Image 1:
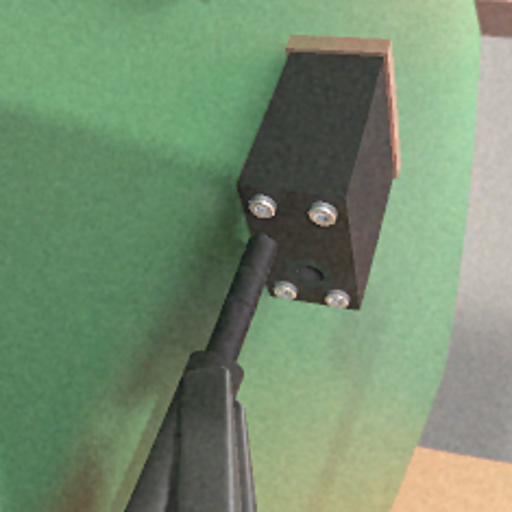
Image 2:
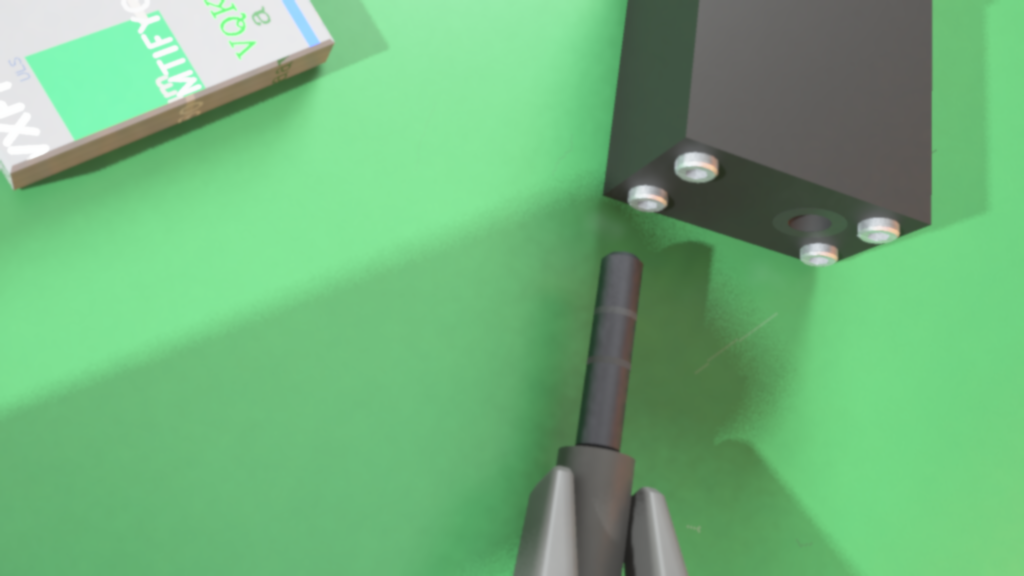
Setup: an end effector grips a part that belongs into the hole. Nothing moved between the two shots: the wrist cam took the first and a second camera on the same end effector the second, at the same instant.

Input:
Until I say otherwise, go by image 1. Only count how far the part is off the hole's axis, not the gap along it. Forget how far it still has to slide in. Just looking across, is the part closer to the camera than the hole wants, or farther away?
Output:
closer

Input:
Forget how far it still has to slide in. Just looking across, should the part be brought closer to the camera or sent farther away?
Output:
farther away

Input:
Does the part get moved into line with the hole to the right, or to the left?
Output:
right

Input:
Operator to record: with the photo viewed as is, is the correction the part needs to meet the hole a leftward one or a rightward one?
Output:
Rightward
